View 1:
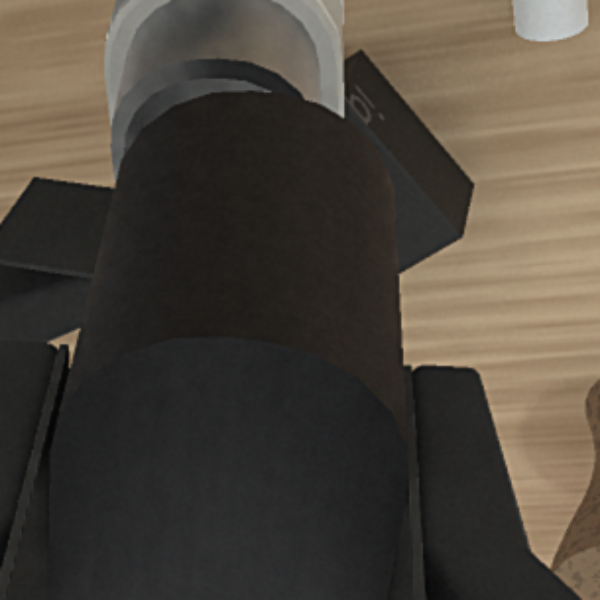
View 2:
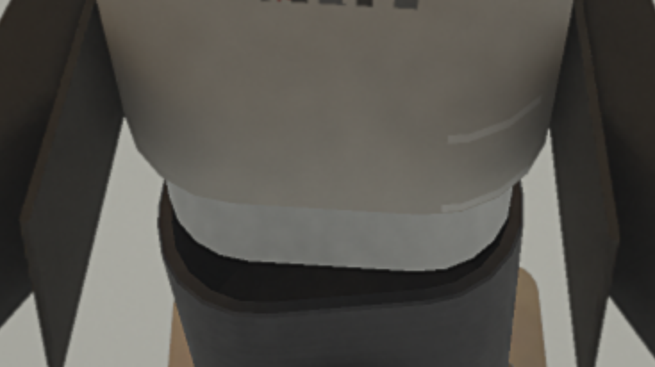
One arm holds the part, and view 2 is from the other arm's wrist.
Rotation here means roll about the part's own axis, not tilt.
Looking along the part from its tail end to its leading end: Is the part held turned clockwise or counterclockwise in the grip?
Clockwise
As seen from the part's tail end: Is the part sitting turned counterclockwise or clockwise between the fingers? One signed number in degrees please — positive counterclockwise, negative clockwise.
-3
